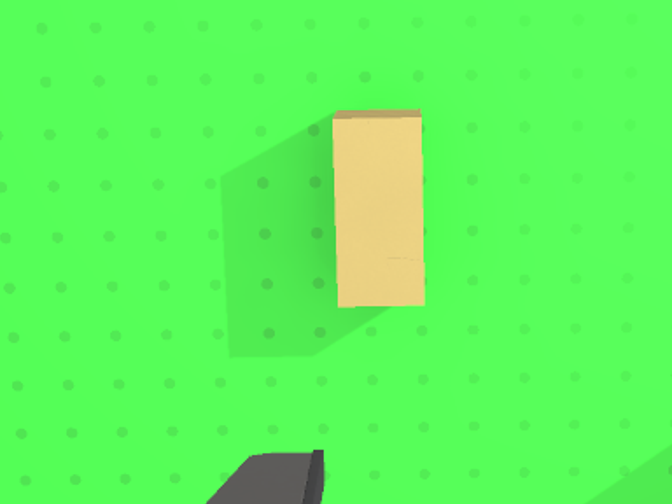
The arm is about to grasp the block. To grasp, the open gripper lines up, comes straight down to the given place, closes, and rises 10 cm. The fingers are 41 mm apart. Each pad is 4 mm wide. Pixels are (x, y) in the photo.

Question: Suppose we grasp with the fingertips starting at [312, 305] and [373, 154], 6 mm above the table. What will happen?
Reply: A finger hits the block on the way in.
